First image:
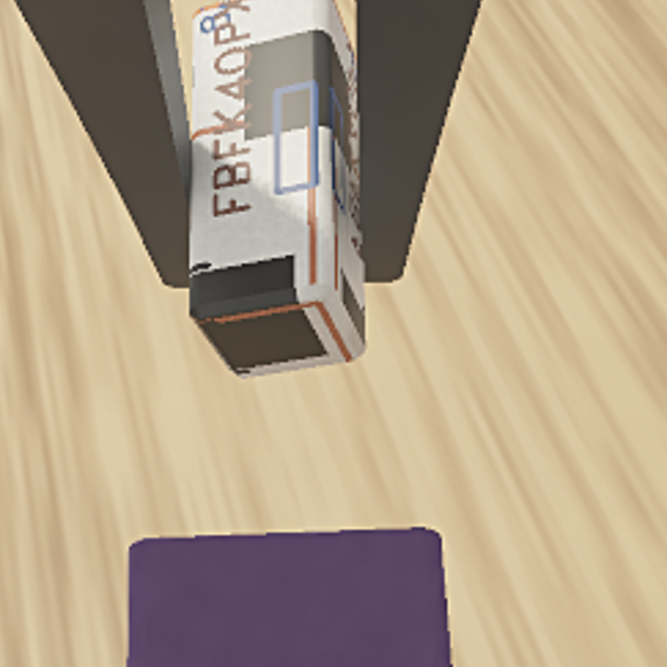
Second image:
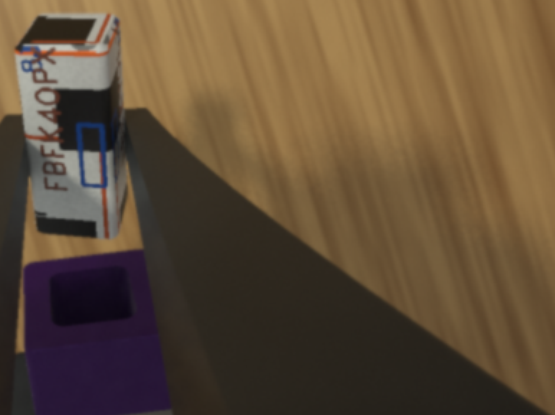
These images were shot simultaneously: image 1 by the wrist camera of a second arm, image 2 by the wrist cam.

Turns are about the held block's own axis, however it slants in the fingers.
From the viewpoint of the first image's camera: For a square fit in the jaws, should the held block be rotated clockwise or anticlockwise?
clockwise
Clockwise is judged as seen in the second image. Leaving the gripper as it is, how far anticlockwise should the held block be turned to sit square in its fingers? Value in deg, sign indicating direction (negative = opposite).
+13
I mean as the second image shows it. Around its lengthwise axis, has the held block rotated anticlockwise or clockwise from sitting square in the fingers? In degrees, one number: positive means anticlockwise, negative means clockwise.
-13
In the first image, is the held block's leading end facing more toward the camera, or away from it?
toward
